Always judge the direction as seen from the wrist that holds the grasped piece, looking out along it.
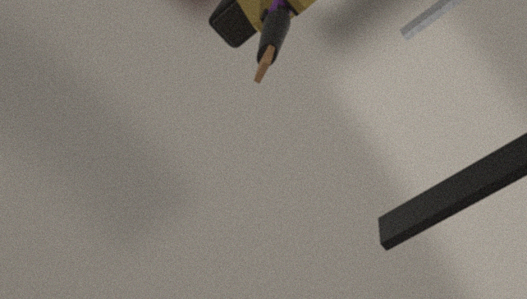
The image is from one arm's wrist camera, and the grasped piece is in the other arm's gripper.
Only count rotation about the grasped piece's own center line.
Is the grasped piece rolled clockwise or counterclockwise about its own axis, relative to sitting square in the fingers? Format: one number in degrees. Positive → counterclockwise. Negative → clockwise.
-22
